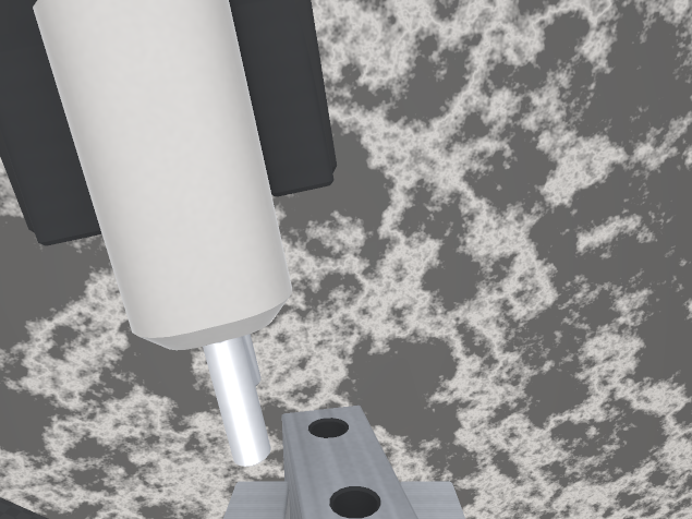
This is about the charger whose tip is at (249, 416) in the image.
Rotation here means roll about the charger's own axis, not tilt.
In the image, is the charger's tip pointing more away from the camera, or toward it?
Away
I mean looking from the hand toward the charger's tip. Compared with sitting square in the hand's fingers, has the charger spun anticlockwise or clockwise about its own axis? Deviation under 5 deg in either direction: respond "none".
none
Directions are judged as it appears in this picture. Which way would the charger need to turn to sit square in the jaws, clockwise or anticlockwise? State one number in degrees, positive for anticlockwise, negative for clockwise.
0
